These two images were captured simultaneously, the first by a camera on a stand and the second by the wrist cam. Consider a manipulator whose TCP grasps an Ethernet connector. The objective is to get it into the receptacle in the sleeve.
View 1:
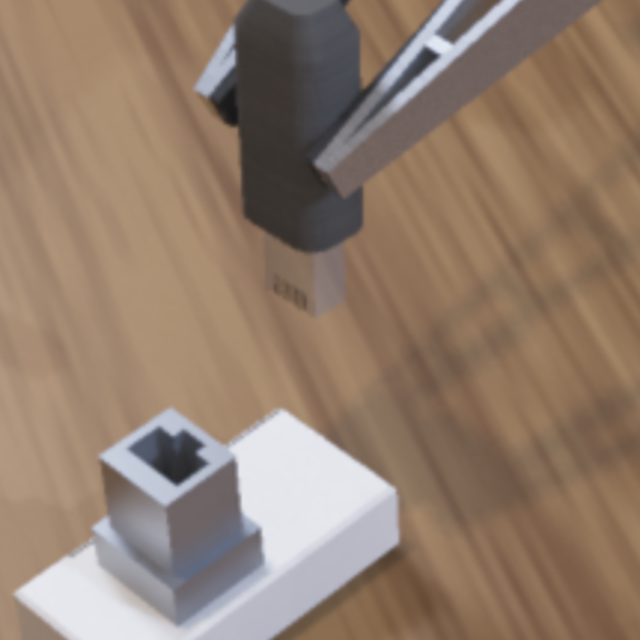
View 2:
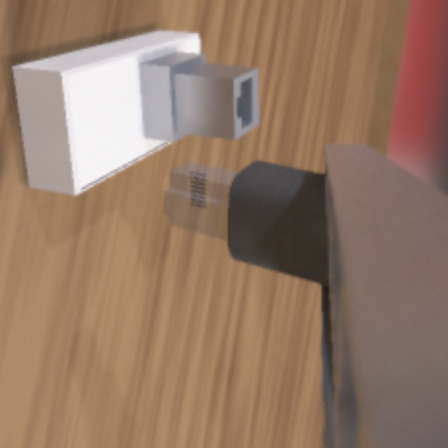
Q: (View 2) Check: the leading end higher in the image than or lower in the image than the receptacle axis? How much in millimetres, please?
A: lower, 21.8 mm
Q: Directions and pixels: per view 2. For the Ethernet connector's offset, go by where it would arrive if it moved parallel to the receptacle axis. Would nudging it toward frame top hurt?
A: No
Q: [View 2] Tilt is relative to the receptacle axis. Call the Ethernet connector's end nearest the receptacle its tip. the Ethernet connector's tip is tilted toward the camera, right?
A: no
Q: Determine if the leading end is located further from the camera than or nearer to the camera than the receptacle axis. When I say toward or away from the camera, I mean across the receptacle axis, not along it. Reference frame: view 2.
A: nearer
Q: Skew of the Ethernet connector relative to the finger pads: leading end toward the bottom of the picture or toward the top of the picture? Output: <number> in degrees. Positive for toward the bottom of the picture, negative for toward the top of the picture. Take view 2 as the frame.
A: -2
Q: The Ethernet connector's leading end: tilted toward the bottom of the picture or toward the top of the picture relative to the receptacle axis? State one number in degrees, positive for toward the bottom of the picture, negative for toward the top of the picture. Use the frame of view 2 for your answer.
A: -4
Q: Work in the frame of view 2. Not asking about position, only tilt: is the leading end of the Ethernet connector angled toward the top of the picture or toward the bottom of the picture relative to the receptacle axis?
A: up
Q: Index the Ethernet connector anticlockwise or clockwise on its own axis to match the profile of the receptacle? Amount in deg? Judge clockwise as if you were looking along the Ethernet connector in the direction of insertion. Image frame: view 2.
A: 0°
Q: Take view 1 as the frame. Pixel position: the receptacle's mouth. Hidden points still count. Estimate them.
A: [167, 456]
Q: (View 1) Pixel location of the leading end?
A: [305, 294]
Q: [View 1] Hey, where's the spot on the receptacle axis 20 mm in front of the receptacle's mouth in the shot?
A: [156, 361]
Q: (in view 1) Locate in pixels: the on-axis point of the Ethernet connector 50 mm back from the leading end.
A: [296, 30]
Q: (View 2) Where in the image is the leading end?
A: [179, 193]
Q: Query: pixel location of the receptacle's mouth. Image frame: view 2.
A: [246, 103]
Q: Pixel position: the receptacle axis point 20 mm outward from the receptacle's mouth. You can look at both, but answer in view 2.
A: [322, 111]
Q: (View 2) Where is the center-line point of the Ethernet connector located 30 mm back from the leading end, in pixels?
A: [316, 226]
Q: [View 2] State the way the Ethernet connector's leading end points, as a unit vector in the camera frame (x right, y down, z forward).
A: [-0.91, -0.19, 0.37]
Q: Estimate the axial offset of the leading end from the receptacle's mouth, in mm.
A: 2.4 mm
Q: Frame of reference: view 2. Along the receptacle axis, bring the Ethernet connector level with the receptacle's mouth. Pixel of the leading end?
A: [168, 191]
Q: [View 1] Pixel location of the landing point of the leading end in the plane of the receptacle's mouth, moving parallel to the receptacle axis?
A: [306, 305]
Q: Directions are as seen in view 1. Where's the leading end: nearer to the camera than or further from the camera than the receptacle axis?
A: further
